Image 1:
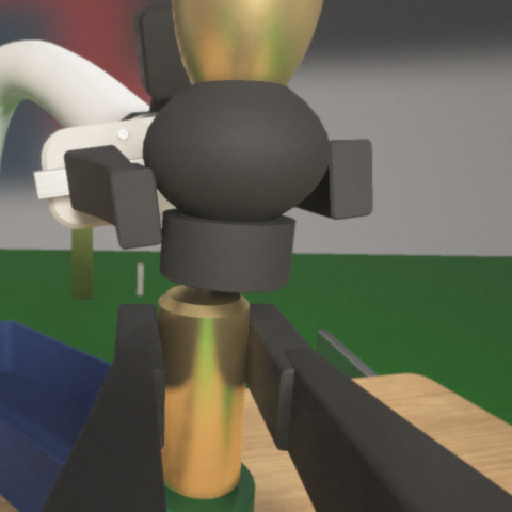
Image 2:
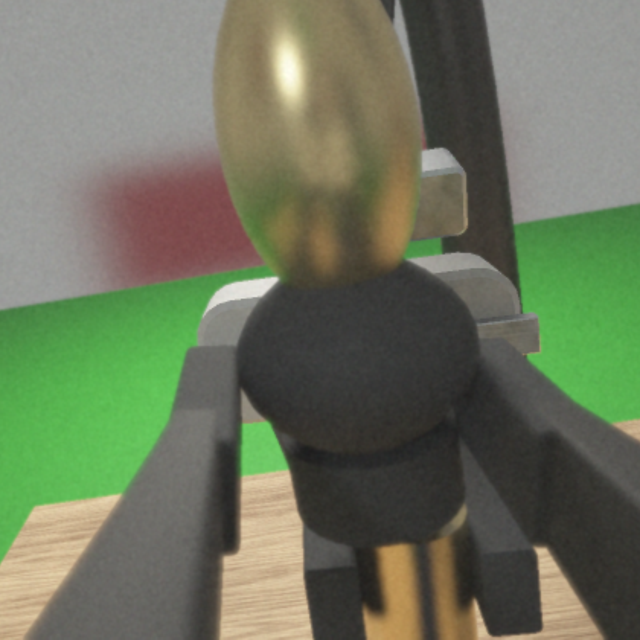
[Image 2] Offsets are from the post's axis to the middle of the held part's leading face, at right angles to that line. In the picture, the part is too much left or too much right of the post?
Too much left

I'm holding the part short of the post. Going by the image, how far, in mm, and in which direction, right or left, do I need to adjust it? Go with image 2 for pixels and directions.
4.5 mm, right

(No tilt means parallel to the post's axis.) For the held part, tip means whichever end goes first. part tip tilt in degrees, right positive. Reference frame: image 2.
2

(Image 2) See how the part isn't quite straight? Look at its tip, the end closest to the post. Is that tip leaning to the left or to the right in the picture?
Right

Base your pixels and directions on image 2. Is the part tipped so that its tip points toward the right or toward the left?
Its tip points toward the right.

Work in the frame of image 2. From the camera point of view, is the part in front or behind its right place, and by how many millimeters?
In front, 3.6 mm

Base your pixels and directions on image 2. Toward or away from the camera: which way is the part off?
Toward the camera
